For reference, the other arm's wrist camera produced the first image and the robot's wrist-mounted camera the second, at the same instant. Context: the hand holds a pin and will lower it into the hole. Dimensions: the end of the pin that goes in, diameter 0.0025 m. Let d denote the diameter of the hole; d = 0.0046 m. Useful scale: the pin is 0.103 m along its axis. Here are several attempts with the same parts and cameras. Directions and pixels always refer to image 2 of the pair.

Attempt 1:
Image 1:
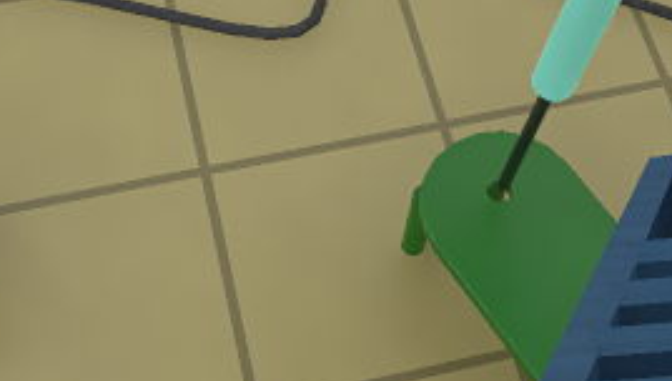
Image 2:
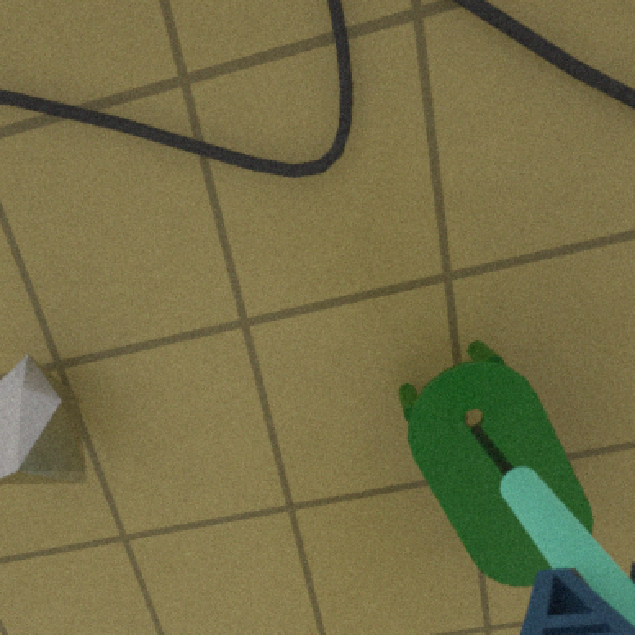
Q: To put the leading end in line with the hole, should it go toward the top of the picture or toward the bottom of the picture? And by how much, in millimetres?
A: 1.3 mm up
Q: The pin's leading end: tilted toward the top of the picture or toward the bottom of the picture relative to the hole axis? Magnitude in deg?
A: 0.2° up
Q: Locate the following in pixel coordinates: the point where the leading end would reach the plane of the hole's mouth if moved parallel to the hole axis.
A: (471, 424)
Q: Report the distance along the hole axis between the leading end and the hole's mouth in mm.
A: 1.4 mm

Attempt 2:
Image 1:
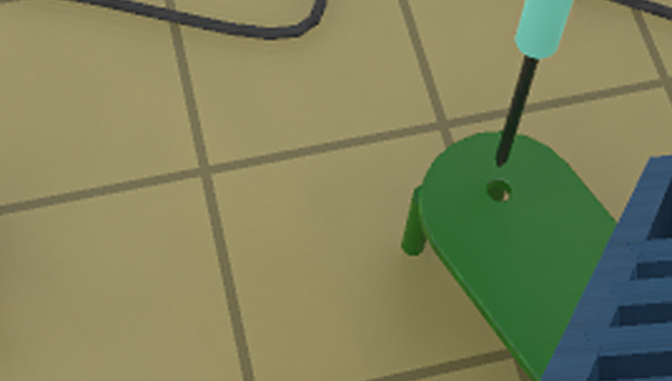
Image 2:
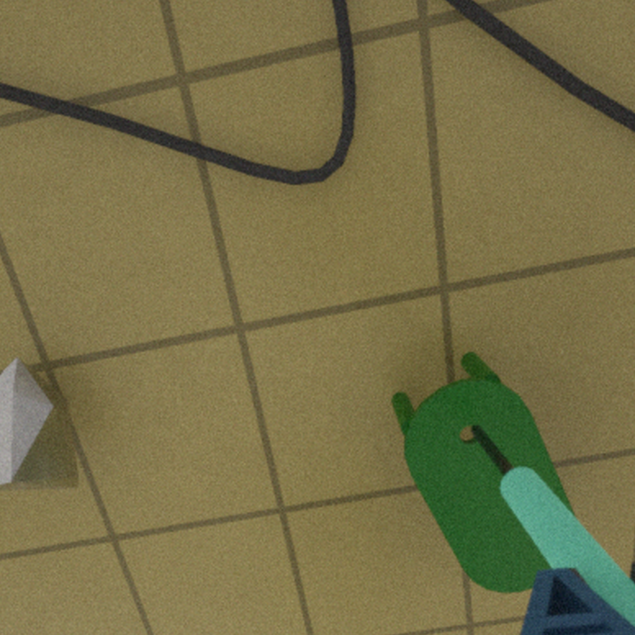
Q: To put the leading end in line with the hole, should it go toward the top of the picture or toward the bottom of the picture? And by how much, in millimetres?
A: 3.4 mm down
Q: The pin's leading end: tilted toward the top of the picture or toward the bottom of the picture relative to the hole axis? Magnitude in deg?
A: 3.1° down
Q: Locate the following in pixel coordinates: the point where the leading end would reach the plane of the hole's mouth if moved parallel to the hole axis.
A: (470, 421)
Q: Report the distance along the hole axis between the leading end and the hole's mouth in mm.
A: 3.0 mm

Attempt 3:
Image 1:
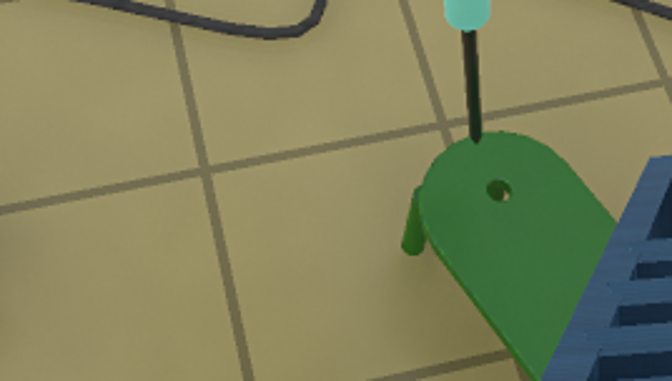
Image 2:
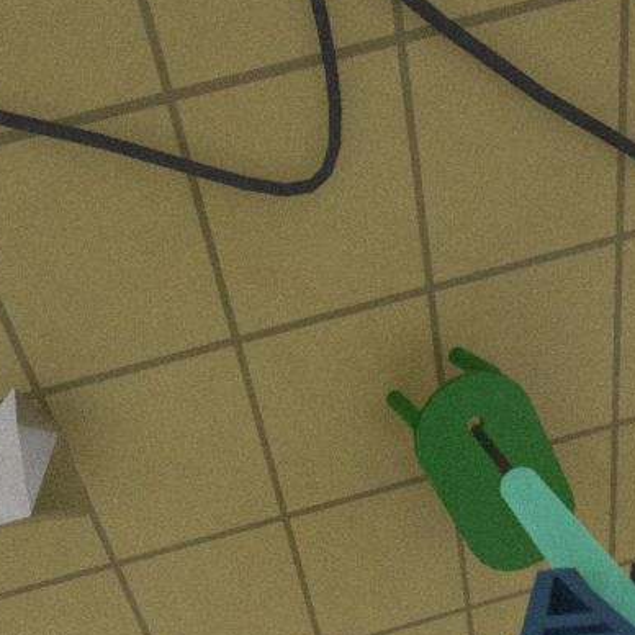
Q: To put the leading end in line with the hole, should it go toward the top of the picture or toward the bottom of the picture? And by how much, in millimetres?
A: 3.7 mm down
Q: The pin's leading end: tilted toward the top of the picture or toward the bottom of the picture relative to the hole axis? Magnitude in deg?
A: 2.3° down
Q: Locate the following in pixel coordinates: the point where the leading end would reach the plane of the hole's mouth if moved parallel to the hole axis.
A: (455, 412)
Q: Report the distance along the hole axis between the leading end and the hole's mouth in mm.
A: 11.7 mm

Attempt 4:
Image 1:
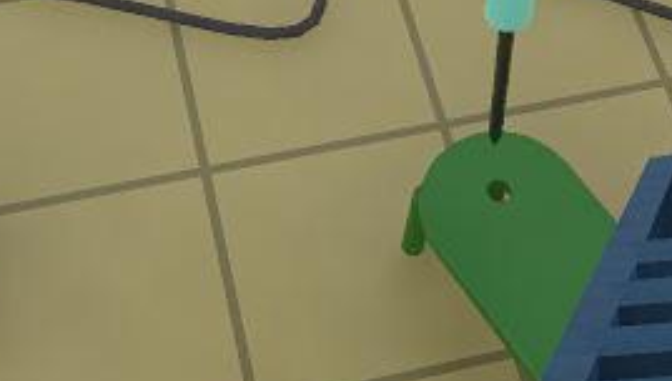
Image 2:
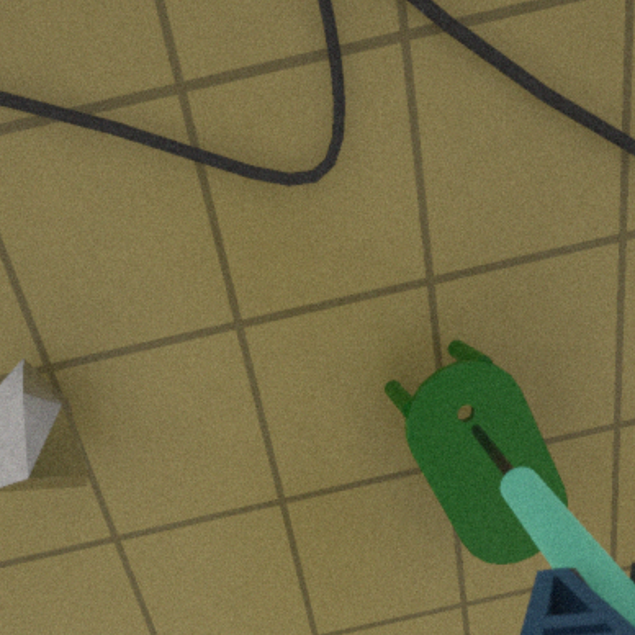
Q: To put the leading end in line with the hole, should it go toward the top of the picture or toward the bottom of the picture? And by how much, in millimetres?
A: 1.5 mm down
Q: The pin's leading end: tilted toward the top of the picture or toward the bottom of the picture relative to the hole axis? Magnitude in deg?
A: 1.1° down
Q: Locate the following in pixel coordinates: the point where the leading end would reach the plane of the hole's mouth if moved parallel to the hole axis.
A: (453, 408)
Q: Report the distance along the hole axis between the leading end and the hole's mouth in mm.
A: 16.0 mm
